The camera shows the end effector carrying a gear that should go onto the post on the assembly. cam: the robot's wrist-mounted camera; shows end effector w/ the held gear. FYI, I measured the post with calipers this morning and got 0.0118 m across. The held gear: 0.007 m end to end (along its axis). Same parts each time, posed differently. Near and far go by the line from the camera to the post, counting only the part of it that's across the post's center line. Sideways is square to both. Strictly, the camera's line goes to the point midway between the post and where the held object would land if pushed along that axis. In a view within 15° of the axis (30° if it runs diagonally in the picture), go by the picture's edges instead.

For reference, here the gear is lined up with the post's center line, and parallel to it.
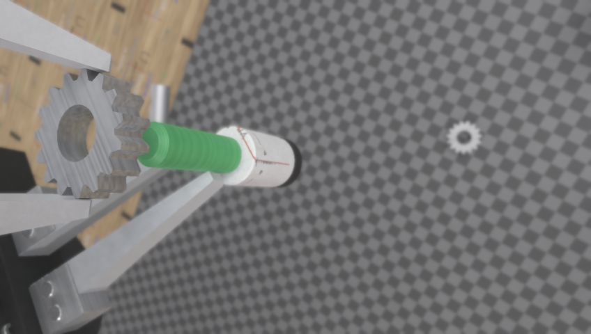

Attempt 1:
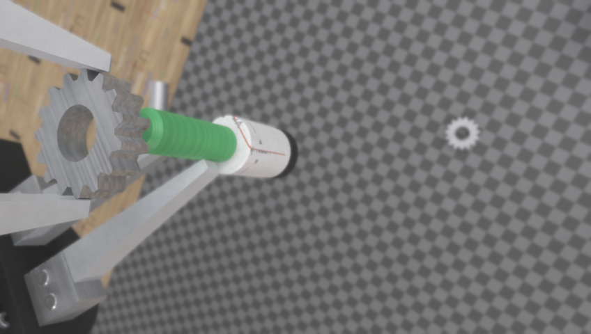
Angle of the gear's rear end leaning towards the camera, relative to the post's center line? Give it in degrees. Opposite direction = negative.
0

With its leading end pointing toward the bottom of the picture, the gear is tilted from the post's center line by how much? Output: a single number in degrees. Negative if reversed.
0

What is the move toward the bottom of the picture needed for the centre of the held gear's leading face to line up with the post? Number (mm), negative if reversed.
-3
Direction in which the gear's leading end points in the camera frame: [0.45, 0.06, 0.89]

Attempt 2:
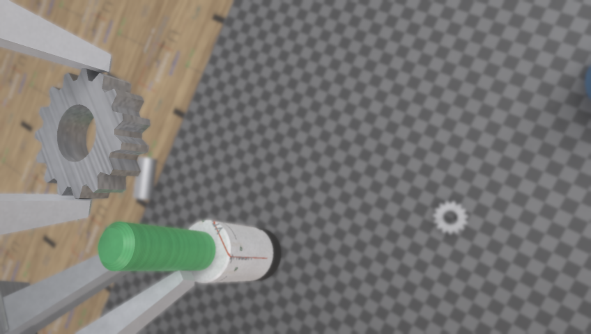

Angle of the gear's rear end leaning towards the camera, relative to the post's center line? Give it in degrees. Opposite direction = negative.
0

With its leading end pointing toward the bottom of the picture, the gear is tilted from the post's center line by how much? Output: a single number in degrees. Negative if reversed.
-8

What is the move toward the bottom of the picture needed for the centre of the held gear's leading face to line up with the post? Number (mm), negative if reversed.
+24
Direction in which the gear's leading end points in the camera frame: [0.45, 0.06, 0.89]

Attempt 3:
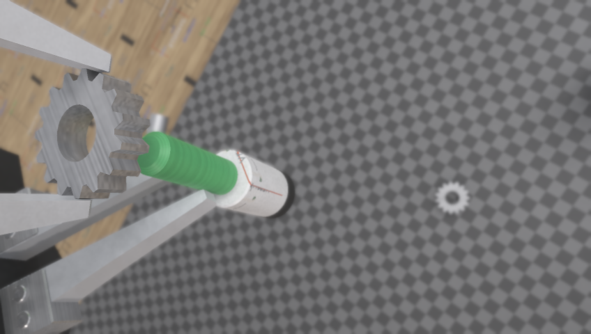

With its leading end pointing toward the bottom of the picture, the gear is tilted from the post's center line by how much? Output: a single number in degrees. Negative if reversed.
-9

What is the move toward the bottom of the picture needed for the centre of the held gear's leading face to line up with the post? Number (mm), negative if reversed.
0
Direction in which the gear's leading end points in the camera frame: [0.45, 0.06, 0.89]

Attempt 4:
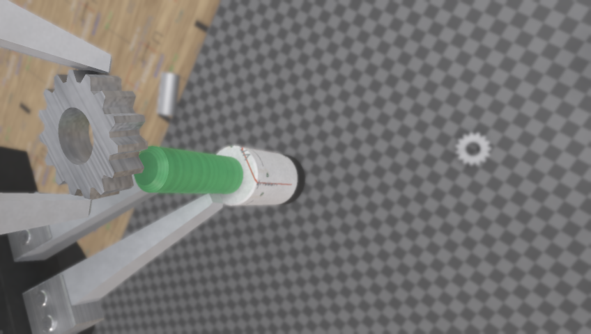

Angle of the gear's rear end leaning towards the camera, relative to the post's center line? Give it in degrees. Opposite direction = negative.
-3

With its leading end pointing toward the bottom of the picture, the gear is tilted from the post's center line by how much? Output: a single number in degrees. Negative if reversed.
-12

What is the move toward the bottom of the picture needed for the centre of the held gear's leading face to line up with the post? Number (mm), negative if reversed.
+7
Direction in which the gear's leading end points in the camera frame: [0.52, -0.14, 0.84]

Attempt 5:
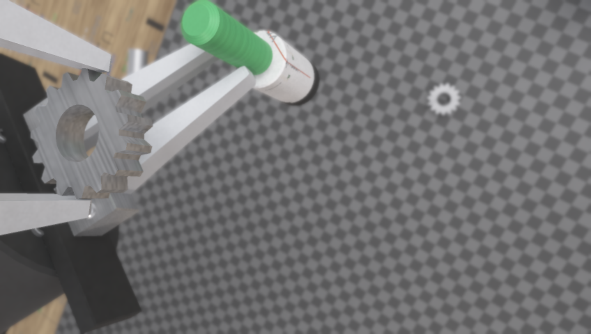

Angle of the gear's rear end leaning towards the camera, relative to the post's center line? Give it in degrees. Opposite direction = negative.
0

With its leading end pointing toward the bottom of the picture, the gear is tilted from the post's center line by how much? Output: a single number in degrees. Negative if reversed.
0

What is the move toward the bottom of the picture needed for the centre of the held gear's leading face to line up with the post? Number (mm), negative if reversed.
-34
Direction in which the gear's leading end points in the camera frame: [0.37, 0.05, 0.93]

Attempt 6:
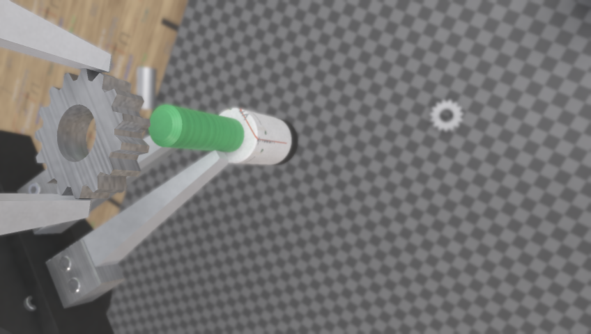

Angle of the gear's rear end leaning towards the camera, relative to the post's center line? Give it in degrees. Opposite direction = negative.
-3

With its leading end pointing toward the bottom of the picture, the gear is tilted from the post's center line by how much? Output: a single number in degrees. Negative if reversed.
+2

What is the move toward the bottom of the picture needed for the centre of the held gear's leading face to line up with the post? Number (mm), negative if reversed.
-5
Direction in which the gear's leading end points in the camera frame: [0.45, 0.06, 0.89]
